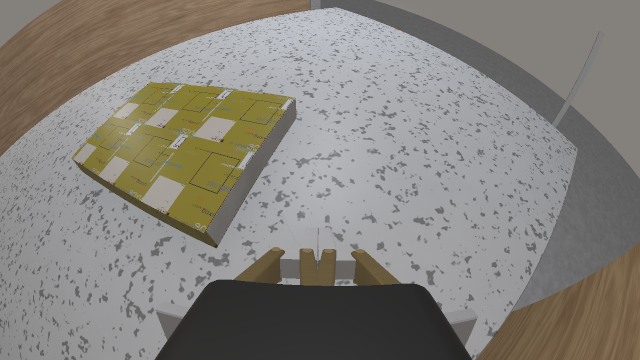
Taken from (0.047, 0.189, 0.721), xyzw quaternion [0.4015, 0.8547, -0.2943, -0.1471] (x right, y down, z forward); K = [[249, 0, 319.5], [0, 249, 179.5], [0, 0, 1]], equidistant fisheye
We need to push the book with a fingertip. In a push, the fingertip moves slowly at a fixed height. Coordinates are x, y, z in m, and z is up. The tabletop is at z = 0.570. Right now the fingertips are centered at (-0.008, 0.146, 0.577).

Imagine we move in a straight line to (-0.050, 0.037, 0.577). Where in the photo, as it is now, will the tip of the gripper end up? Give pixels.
(256, 130)

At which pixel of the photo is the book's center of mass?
(167, 135)

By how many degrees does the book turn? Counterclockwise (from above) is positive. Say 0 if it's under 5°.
10

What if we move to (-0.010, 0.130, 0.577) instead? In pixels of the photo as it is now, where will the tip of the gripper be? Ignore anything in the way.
(302, 218)

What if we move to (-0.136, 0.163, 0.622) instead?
(438, 102)
